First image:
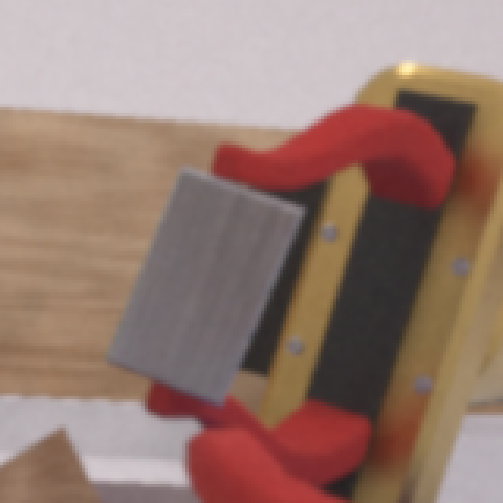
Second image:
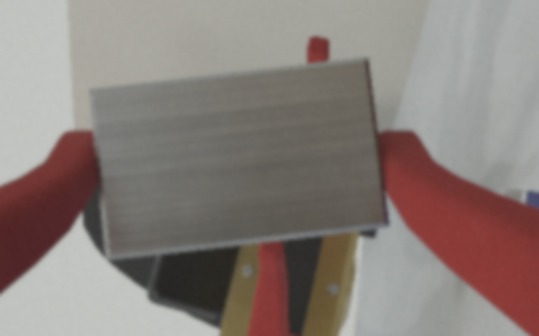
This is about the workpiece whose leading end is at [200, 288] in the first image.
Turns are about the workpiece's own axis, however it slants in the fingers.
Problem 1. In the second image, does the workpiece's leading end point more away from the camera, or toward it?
away

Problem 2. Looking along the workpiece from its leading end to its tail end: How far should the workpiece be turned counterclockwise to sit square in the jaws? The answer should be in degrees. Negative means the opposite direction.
6

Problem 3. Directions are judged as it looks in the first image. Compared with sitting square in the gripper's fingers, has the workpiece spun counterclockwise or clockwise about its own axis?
clockwise

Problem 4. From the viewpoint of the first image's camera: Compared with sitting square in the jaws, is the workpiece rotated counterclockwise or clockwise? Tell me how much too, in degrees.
clockwise, 6°

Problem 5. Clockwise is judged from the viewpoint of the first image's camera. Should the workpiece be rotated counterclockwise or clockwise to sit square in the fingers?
counterclockwise
